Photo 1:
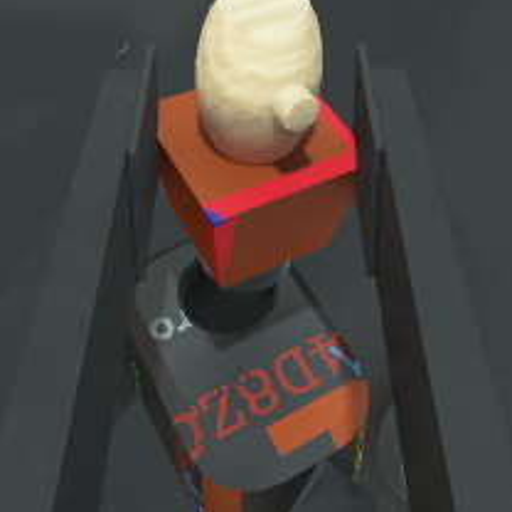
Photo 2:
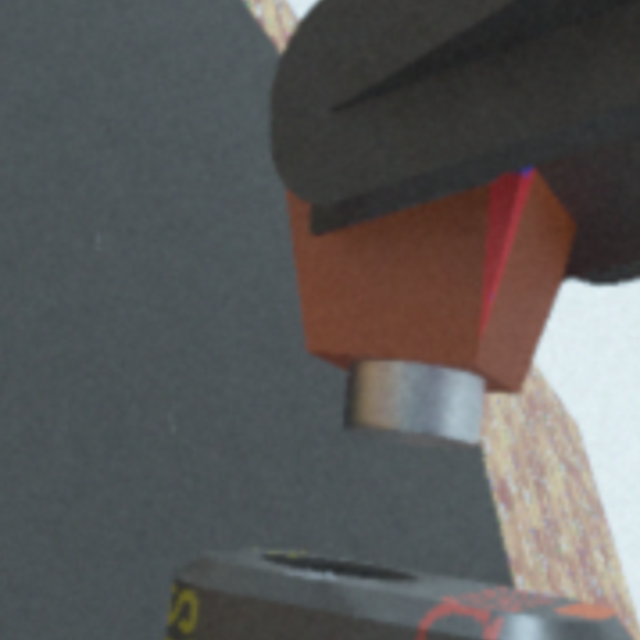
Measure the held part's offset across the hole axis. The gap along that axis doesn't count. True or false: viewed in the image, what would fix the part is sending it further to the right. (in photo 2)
False

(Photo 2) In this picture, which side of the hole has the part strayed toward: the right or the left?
It has strayed toward the right.

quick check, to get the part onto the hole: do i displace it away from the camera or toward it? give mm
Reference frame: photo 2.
away from the camera, 1 mm

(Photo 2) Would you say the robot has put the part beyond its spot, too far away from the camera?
No

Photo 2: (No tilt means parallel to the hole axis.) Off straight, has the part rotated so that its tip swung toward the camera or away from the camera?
Toward the camera

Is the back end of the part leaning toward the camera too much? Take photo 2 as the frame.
No

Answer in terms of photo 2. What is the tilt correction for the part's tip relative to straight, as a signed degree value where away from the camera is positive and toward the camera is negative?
+6°
